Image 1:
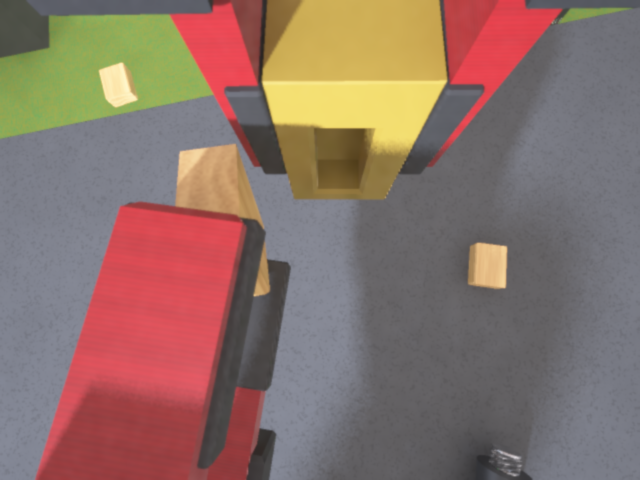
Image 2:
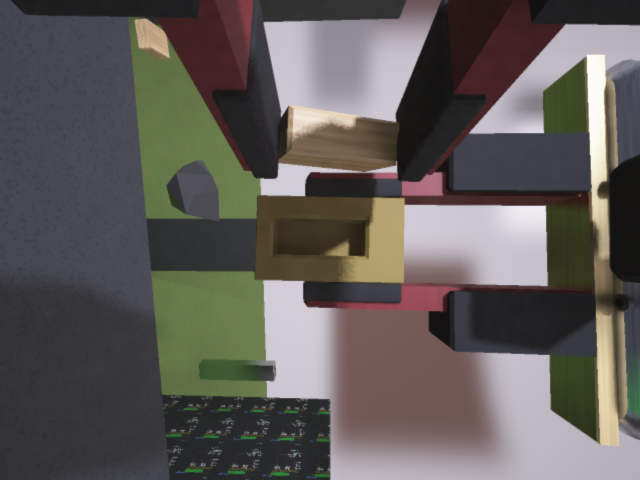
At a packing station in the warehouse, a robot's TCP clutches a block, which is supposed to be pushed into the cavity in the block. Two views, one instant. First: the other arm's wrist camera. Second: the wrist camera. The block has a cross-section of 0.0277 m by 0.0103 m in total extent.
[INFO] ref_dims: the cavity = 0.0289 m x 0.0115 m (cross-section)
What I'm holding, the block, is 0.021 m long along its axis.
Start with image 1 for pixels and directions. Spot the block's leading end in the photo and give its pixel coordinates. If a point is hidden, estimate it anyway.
(229,192)
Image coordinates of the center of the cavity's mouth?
(340,168)
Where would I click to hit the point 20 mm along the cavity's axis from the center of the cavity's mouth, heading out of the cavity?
(341,253)
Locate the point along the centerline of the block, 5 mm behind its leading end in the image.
(229,209)
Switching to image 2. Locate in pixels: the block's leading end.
(321,150)
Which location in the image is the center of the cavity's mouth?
(319,236)
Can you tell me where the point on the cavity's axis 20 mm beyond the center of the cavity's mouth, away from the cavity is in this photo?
(319,230)
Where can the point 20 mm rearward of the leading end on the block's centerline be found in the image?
(346,137)
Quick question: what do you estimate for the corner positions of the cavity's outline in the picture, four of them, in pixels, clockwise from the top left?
(273,217), (366,219), (365,256), (272,254)
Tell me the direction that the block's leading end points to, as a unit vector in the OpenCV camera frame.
[-0.28, -0.14, 0.95]
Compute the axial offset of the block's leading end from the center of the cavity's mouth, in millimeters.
6.0 mm
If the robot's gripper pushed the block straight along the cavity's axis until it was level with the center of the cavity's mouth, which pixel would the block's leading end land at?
(321,157)
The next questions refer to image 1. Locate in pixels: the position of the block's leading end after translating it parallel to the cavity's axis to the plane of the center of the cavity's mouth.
(231,167)
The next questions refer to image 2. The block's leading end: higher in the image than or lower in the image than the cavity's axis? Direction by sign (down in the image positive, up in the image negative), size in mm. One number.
-25.3
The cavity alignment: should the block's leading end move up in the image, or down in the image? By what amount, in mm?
down, 25.3 mm
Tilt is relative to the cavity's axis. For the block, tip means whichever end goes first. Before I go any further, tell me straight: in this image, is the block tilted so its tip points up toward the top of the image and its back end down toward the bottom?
Yes
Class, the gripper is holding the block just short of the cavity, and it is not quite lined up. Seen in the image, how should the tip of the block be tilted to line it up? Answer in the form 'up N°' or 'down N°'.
down 11°
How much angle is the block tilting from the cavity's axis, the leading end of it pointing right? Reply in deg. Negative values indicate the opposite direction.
-17
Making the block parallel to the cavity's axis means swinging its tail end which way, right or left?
left
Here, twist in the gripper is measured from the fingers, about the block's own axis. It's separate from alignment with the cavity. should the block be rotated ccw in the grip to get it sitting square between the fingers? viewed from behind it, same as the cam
yes
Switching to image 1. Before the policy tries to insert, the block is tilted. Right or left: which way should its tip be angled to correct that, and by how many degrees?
Right, 8 degrees
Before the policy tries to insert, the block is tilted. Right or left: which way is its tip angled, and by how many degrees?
Left, 8 degrees
